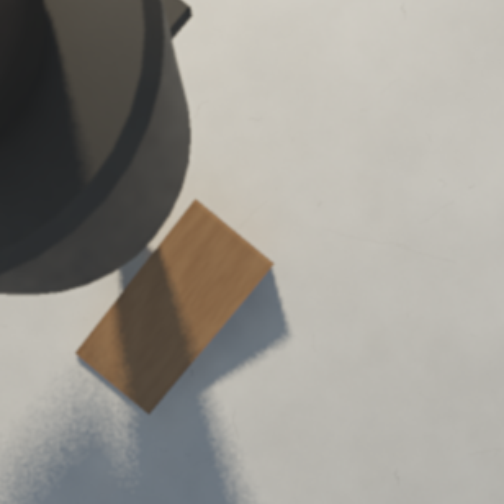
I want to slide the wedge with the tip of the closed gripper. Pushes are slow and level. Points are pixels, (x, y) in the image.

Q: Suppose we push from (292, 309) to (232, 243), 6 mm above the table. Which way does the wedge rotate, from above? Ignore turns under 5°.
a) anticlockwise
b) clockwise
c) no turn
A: a
